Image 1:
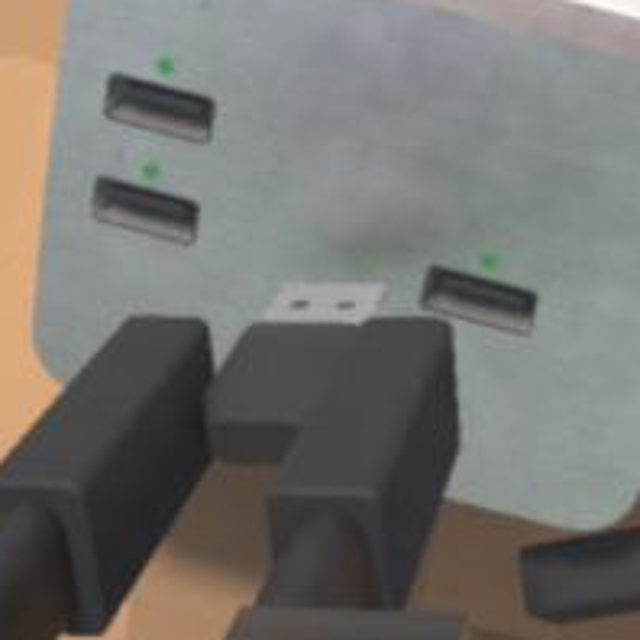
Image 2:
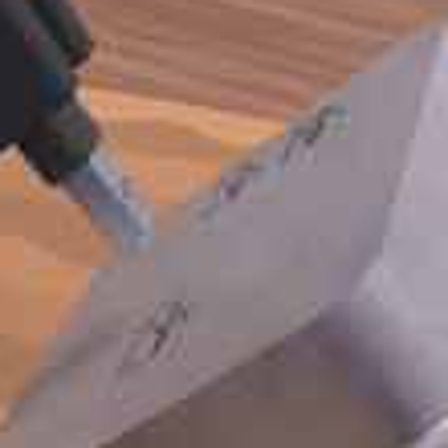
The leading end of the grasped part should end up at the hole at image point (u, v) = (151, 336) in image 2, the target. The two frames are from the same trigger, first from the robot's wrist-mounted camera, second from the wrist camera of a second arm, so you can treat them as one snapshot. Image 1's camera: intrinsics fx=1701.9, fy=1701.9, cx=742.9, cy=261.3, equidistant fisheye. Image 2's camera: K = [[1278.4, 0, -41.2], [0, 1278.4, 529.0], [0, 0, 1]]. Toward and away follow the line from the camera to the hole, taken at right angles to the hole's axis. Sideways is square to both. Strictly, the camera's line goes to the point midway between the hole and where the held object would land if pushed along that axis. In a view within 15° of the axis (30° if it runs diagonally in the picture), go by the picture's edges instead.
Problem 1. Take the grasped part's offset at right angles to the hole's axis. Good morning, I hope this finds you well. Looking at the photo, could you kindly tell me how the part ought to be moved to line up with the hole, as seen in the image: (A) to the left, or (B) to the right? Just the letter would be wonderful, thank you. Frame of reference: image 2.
A
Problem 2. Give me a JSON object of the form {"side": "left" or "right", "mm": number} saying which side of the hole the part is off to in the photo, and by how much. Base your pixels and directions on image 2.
{"side": "right", "mm": 6.6}
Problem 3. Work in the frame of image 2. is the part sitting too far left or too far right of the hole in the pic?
too far right
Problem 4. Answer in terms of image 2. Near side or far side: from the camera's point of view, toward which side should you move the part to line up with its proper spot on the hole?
Near side
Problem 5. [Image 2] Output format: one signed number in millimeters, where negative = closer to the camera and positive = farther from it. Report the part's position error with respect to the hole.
13.9
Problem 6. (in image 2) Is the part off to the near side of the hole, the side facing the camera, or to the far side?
far
